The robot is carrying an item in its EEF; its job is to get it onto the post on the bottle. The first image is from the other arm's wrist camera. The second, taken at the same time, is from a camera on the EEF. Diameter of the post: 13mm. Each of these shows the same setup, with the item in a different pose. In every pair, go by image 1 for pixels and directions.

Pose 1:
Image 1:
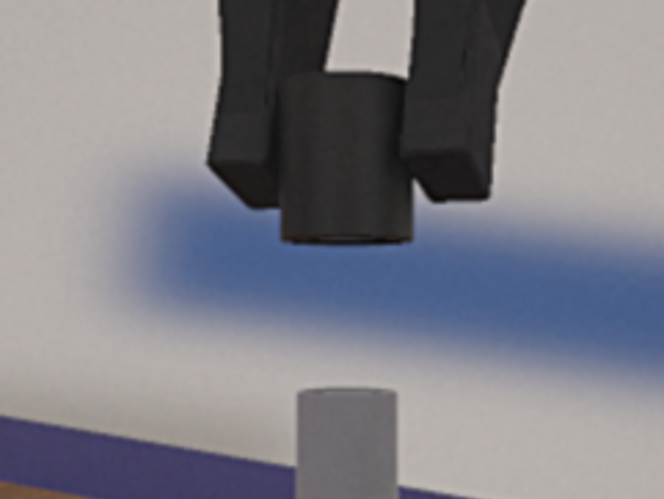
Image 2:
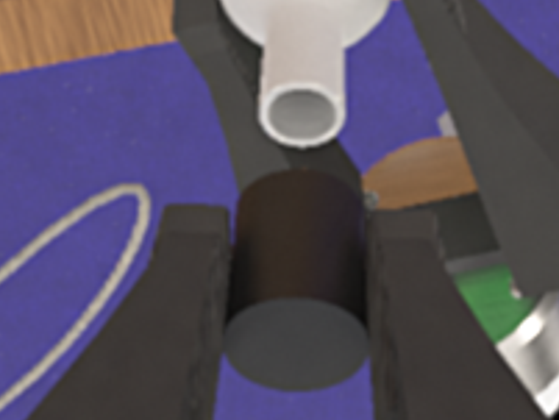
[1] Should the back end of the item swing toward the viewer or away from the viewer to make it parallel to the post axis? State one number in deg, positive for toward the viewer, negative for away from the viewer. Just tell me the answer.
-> 0

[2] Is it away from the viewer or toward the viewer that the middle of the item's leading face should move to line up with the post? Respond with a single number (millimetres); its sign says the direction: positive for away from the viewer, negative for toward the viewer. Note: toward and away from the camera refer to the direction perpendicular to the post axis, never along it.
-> 0.0

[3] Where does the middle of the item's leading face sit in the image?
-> (347, 242)

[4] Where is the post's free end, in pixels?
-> (347, 390)

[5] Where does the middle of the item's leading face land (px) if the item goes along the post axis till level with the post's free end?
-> (347, 390)

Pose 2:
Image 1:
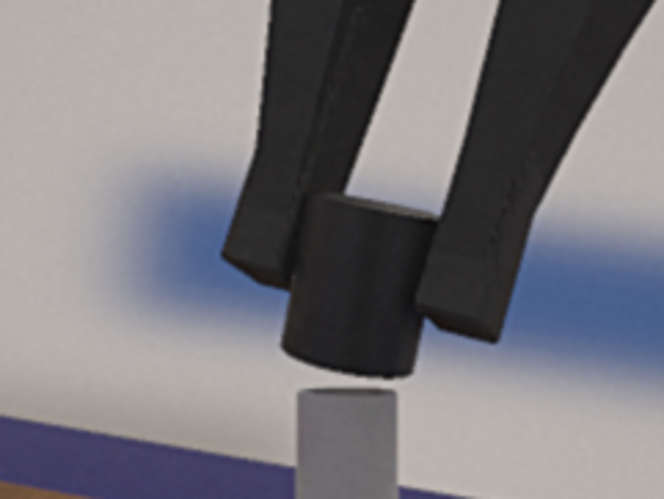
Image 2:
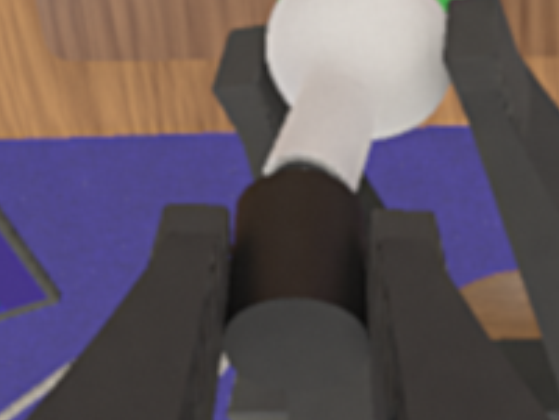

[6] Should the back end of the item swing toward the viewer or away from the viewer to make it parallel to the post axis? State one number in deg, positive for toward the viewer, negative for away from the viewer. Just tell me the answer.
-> -10

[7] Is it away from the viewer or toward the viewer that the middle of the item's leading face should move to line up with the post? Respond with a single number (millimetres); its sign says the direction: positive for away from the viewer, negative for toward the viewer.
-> 0.5

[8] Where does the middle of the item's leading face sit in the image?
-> (346, 359)

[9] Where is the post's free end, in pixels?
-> (347, 390)

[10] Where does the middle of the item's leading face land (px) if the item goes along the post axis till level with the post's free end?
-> (346, 390)

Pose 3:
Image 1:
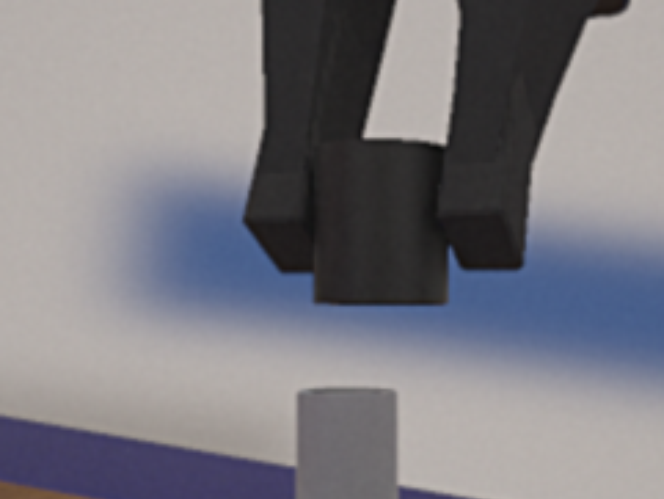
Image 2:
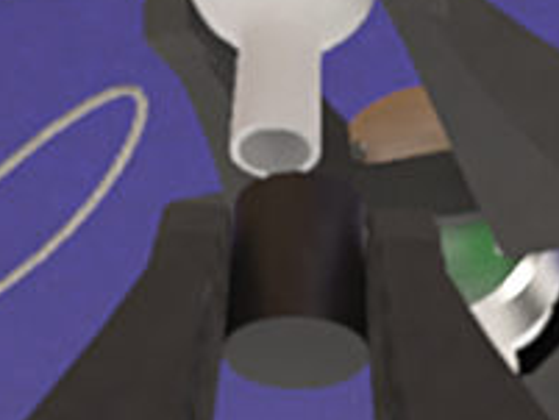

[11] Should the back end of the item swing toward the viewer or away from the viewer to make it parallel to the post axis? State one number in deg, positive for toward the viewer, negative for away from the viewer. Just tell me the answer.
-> 0

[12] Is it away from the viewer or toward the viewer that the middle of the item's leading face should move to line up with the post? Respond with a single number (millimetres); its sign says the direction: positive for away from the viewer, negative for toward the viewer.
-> -1.2

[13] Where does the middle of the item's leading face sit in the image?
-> (380, 305)

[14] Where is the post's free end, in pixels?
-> (347, 390)

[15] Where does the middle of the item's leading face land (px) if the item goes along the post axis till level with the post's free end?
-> (381, 389)

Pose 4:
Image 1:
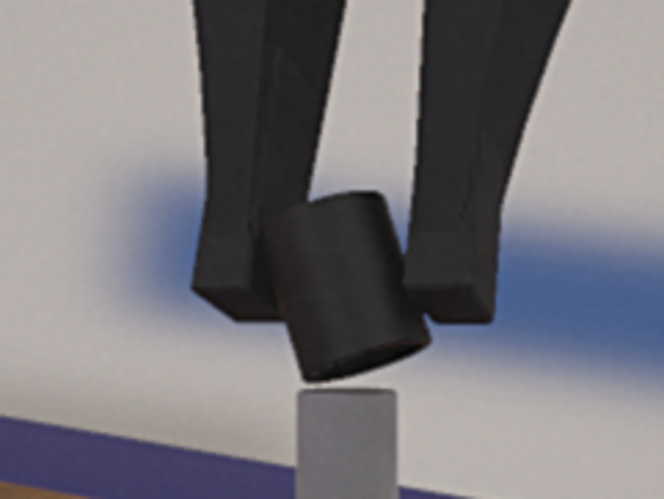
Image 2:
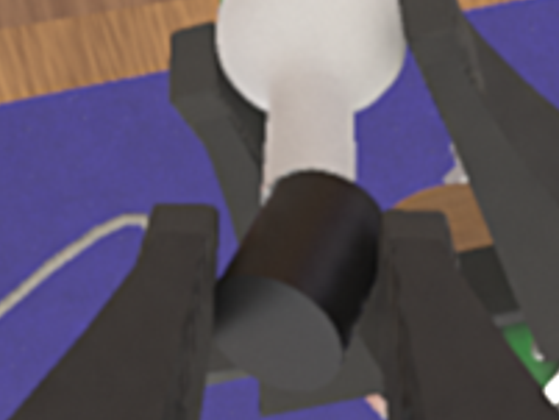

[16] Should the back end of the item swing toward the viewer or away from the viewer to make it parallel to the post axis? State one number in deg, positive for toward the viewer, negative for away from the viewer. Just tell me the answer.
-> 12

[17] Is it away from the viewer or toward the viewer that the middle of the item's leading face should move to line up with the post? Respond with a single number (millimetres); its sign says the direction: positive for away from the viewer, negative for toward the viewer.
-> 0.7

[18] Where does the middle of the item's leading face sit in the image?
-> (368, 363)

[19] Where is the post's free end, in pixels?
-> (347, 390)

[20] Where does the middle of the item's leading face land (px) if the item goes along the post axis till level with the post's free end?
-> (368, 390)

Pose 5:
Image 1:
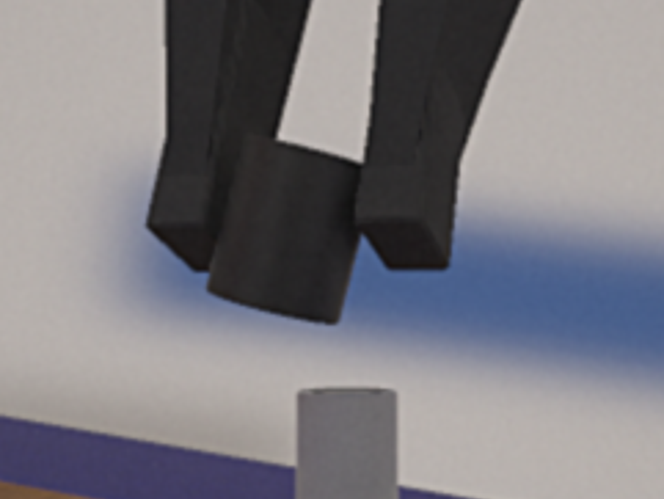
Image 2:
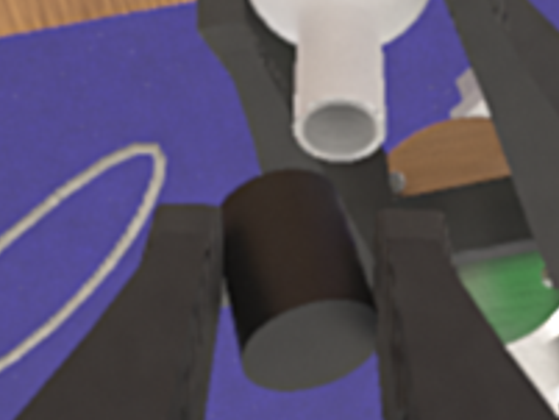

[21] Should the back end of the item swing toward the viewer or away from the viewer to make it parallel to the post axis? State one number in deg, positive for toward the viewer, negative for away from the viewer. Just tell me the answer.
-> -5

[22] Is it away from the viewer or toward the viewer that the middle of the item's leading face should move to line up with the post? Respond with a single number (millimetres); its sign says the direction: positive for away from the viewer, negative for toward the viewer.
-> 1.3

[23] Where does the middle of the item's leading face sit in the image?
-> (272, 307)

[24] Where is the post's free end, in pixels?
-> (347, 390)

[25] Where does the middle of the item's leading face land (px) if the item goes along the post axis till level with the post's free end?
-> (272, 391)
